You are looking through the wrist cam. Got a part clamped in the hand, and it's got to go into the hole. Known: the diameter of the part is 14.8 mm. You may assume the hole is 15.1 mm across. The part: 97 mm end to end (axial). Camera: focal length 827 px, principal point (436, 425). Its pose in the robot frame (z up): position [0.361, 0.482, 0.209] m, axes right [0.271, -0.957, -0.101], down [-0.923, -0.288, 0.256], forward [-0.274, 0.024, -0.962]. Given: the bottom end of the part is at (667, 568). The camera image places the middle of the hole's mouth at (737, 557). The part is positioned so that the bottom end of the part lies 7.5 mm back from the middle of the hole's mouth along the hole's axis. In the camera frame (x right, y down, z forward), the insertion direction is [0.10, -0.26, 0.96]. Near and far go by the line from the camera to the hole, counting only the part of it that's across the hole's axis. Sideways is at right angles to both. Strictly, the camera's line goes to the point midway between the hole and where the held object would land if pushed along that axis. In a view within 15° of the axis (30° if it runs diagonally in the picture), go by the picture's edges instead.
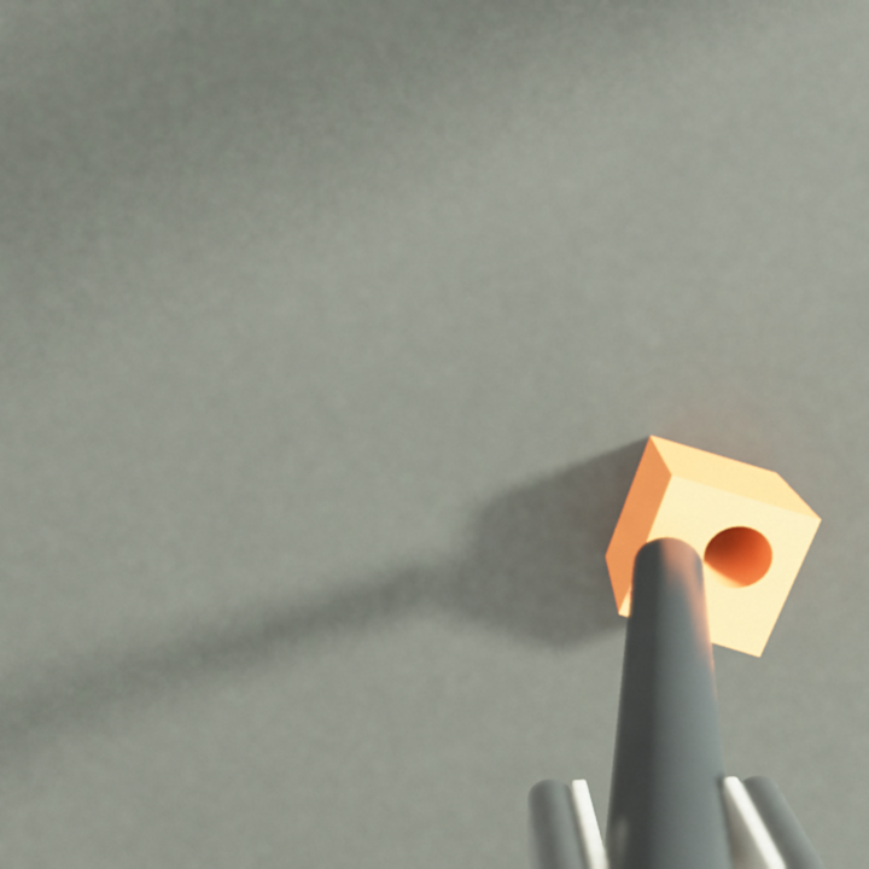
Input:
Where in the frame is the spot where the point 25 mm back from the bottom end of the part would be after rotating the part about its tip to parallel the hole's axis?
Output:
(690, 625)
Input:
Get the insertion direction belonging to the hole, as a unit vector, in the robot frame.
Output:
[0.00, 0.00, -1.00]
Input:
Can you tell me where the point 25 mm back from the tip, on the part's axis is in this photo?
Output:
(667, 621)
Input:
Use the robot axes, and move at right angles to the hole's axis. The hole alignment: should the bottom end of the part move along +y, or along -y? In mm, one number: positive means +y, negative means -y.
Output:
-15.8
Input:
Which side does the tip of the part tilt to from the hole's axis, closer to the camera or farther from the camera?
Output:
farther
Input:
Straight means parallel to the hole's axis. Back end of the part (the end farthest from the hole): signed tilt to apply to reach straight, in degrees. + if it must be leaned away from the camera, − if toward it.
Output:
5°
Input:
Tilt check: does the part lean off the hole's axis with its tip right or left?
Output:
right
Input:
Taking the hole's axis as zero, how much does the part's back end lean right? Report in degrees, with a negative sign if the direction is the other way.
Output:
-8
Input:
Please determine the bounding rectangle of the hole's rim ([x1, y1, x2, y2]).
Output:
[703, 525, 773, 588]
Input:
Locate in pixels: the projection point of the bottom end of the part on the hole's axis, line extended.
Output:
(746, 571)
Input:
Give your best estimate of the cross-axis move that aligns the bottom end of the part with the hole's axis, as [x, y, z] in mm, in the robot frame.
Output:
[4.6, -15.8, 0.0]
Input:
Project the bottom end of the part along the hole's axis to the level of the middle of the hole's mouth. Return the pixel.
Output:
(662, 554)
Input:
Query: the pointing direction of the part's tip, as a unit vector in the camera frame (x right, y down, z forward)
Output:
[0.26, -0.24, 0.94]
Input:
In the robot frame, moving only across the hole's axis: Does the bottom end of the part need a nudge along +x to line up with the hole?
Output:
yes
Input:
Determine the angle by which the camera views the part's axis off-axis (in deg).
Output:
23
